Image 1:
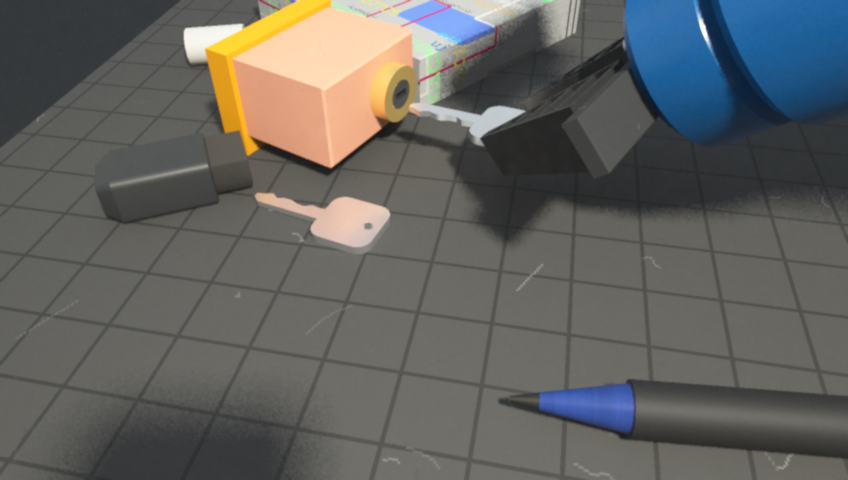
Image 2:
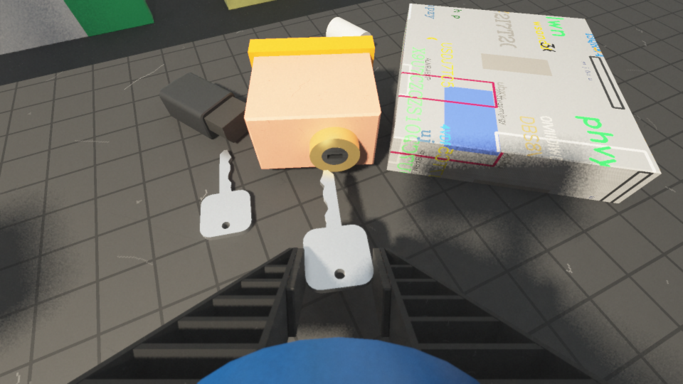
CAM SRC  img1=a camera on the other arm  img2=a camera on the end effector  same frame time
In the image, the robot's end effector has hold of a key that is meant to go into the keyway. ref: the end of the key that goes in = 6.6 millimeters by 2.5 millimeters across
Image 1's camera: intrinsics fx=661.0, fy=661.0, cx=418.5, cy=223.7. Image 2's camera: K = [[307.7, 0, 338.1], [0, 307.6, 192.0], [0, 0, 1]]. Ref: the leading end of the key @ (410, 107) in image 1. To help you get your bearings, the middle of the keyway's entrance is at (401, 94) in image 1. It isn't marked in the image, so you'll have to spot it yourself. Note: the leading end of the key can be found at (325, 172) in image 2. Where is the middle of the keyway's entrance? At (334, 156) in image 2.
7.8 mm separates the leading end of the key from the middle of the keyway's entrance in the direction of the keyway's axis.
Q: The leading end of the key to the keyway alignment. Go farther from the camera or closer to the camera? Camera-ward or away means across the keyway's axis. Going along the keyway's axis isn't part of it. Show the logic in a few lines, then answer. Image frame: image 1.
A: Image 1: tip at (410, 107), keyway at (401, 94)
Image 2: tip at (325, 172), keyway at (334, 156)
Let g be the gap along the axis, d the offset away from image 1's camera, and s the offset downward in image 1
s ≈ 4.0 mm
In image 1 it looks 5.2 mm out along the axis: 0.86 g + 0.5 d = 5.2
In image 2 it looks -4.7 mm across the axis (right is positive): 0.8 d - 0.6 s = -4.7
Solving: g = 7.7 mm, d = -2.9 mm
=> Farther

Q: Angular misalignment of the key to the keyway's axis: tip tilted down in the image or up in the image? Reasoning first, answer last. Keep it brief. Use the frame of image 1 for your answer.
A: Tip at (410, 107)
30 mm back along its center line: (477, 122)
If it were straight, that would be at (474, 128)
The difference has a component of 6.8 px up in the image
At about 2.61 px/mm, that's 6.8 / 2.61 = 2.6 mm
Its tail end leans asin(2.6 / 30) = 5° that way, so its tip points down in the image
=> Down

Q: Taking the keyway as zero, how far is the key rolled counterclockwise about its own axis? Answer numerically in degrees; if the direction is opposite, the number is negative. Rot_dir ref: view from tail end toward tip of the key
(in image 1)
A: 0

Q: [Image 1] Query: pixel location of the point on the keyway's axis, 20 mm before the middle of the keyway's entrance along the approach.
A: (442, 107)

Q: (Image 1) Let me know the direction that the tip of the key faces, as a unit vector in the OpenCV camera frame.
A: [-0.87, -0.26, 0.41]

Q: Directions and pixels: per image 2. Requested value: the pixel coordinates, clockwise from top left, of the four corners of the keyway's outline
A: (327, 154), (342, 153), (342, 158), (327, 158)

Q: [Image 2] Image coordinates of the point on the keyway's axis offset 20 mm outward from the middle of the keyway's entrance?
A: (337, 191)

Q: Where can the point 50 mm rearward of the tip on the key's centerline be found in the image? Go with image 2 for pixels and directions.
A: (339, 274)

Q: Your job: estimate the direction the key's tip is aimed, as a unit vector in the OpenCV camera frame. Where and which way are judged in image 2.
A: [-0.13, -0.79, 0.60]

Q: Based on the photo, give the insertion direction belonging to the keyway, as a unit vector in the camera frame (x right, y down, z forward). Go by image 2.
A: [-0.06, -0.83, 0.55]

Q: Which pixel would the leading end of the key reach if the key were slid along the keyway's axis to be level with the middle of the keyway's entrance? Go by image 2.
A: (325, 159)

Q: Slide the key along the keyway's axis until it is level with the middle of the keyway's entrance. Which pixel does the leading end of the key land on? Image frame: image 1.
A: (394, 102)

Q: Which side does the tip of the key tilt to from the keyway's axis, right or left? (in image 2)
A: Left

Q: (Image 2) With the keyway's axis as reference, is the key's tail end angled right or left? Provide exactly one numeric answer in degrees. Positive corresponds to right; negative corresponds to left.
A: 4
